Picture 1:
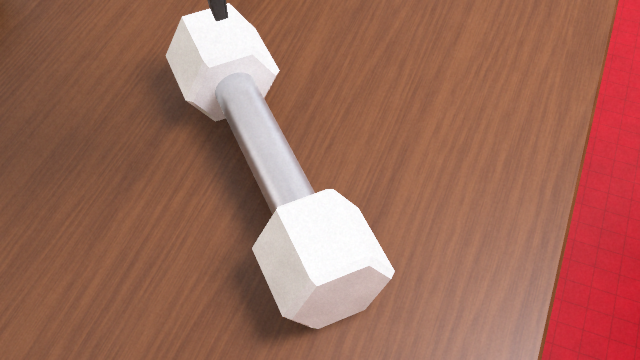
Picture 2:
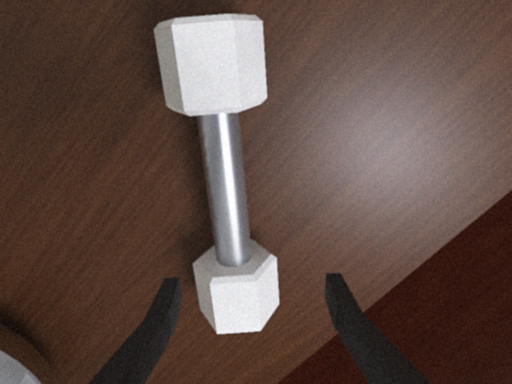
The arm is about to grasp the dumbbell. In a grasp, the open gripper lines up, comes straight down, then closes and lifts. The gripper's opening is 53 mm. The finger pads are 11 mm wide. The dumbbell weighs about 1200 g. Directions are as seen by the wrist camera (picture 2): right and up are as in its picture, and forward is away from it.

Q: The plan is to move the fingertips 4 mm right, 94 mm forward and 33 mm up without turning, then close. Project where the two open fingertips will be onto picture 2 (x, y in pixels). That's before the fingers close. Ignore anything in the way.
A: (219, 196) and (303, 194)

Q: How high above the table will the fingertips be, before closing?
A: 24 mm

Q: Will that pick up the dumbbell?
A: No.

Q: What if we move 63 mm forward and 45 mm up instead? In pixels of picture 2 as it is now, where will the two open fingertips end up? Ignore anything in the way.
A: (205, 174) and (302, 172)

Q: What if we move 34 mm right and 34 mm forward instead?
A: (270, 268) and (383, 265)

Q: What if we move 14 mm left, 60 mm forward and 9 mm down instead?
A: (178, 275) and (277, 273)

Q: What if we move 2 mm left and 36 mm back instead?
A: (146, 326) and (344, 320)
